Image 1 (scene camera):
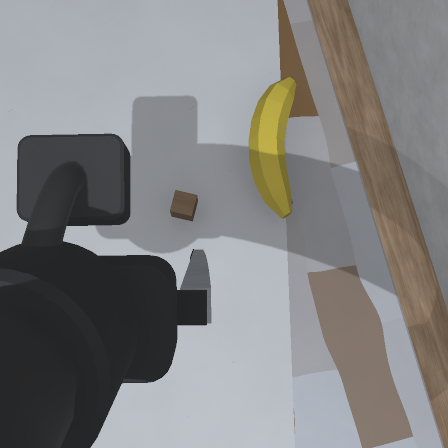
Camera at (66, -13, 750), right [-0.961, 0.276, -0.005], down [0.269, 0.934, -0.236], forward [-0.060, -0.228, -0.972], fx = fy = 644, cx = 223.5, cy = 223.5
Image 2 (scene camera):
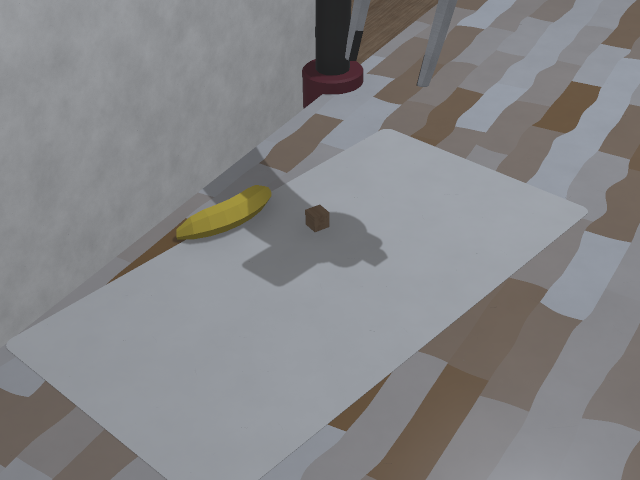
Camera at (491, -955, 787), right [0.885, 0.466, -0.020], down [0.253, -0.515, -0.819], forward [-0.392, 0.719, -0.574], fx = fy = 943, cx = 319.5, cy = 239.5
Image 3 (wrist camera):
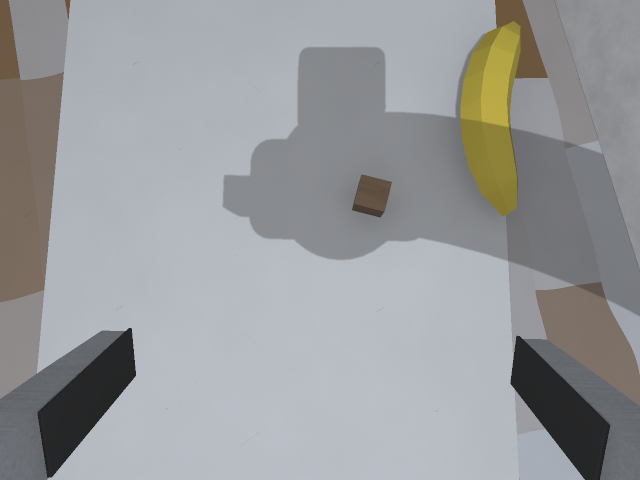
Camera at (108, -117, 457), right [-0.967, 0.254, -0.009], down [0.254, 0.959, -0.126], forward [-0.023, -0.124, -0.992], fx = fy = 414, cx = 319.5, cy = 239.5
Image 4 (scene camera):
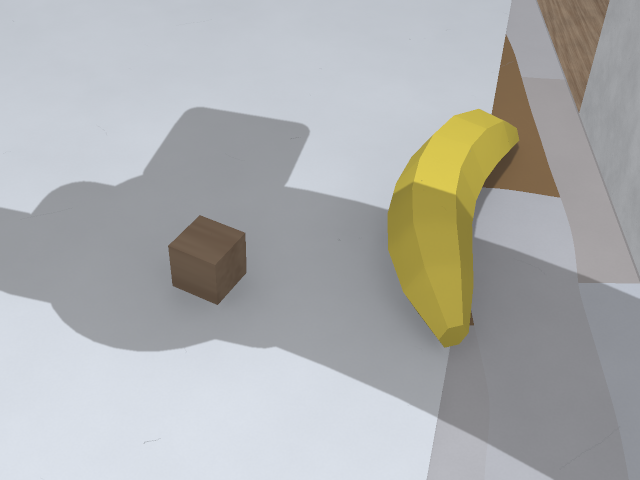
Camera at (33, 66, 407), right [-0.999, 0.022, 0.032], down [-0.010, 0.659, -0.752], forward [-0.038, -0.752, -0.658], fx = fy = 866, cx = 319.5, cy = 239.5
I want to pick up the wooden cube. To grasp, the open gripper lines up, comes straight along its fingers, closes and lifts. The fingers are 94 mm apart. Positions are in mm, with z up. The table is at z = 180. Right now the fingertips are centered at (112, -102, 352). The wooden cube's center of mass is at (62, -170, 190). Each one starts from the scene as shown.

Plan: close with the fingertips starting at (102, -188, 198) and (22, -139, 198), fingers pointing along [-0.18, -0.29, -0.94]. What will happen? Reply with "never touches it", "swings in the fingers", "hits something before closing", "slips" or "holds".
holds

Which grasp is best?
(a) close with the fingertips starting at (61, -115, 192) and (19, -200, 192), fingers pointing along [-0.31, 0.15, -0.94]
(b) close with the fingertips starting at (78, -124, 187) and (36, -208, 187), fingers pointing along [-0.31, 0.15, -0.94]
(b)

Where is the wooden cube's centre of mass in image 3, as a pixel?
(371, 196)

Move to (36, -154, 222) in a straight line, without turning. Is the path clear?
Yes

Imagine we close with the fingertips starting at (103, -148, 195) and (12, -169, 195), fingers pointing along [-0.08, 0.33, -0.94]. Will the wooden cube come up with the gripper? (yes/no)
no

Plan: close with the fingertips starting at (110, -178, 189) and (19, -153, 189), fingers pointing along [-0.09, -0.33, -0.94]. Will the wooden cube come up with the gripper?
Yes.

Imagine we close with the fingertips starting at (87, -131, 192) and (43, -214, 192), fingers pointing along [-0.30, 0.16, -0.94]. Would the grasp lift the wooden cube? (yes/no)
yes

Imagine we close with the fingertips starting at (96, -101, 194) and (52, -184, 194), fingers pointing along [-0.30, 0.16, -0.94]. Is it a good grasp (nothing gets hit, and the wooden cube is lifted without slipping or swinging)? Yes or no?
Yes

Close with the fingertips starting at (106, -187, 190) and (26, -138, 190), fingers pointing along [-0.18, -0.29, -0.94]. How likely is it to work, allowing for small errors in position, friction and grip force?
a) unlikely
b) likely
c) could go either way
b
